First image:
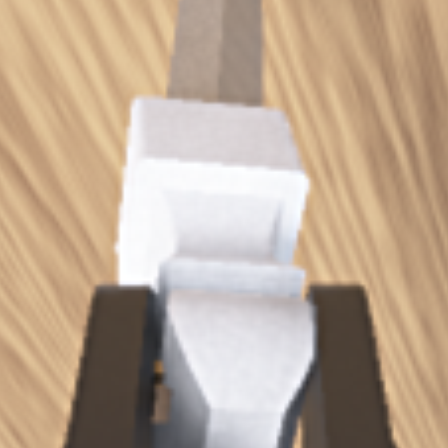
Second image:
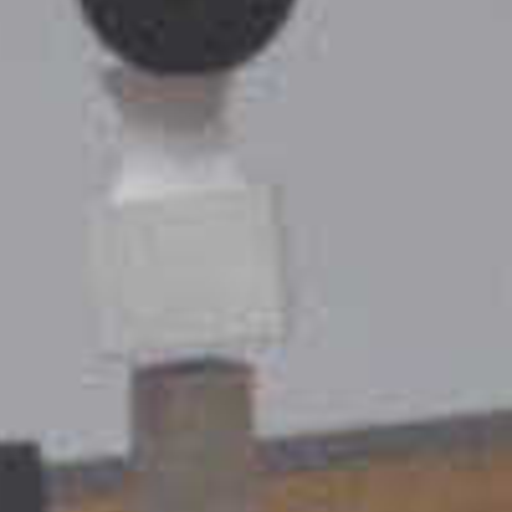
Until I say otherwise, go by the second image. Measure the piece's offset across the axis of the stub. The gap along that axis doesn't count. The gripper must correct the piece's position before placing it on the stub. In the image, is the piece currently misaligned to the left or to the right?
To the right
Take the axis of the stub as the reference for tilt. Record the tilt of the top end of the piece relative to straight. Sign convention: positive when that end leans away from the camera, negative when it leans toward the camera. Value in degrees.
6°
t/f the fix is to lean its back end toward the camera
true
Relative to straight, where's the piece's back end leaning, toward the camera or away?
It's leaning away from the camera.
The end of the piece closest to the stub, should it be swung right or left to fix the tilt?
It should be swung left.
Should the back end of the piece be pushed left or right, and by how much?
Right, 5°
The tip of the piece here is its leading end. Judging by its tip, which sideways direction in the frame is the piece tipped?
Right
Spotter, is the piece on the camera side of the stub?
Yes
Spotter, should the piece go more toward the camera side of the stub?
No
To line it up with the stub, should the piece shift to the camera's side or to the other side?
the other side
